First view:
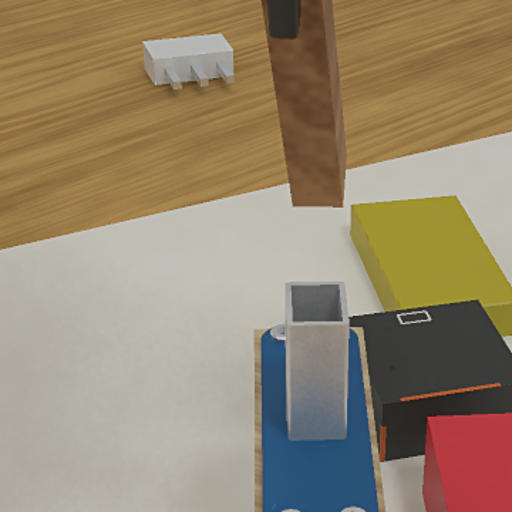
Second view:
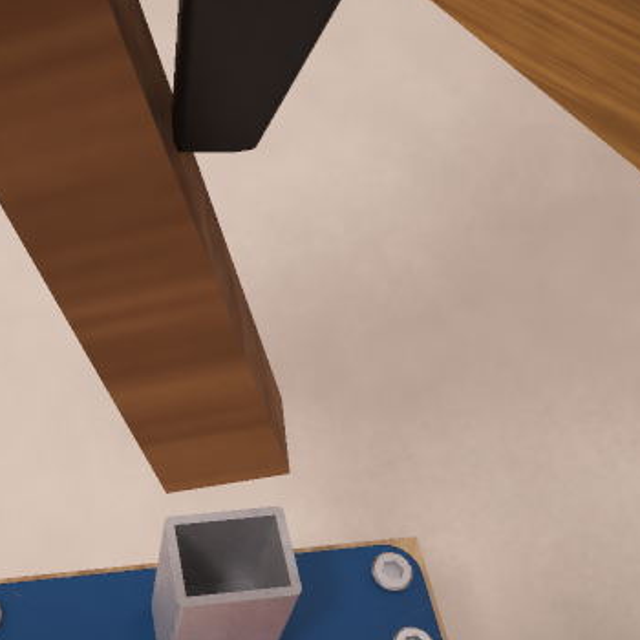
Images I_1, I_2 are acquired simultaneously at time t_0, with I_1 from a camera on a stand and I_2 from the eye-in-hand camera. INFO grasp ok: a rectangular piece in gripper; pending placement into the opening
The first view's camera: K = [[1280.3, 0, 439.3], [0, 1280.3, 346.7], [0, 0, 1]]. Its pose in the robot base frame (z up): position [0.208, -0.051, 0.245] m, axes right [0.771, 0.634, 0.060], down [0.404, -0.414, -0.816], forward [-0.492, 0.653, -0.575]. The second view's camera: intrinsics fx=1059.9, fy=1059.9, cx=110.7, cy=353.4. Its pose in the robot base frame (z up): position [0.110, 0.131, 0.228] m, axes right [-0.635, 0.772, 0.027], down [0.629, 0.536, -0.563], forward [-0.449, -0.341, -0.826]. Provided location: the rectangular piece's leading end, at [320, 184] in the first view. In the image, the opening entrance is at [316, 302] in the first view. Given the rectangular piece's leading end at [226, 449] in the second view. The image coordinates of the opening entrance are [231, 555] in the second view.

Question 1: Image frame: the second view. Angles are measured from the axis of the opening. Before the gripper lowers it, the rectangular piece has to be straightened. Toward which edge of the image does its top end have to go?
Right
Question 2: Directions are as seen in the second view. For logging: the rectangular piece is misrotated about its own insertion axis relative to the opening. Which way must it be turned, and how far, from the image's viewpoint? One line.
counterclockwise 7 degrees
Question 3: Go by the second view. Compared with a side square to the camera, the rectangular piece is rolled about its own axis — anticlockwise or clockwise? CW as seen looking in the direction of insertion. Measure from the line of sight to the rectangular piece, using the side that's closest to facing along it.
clockwise
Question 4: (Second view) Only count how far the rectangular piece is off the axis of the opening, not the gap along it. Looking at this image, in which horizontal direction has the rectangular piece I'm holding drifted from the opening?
To the left.
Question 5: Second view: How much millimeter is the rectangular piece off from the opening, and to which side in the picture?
3.8 mm to the left
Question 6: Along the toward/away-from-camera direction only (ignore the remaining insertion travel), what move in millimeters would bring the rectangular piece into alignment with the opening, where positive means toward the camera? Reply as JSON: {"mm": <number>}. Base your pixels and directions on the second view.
{"mm": -2.2}
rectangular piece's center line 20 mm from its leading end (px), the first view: [311, 108]
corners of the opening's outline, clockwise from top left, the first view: [290, 285], [339, 284], [342, 321], [292, 321]
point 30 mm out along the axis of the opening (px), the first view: [317, 173]
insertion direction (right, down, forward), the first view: [-0.06, 0.82, 0.58]
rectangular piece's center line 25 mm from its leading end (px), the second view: [160, 306]
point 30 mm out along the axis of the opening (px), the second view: [265, 442]
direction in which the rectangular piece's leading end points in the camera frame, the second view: [0.32, 0.58, 0.75]
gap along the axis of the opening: 30.0 mm
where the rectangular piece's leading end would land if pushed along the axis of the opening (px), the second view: [199, 561]
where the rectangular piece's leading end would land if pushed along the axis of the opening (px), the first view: [319, 314]
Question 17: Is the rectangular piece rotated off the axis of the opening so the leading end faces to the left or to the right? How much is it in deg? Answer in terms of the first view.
5 degrees right
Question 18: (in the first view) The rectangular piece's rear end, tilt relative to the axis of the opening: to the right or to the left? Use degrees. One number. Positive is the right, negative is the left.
-5
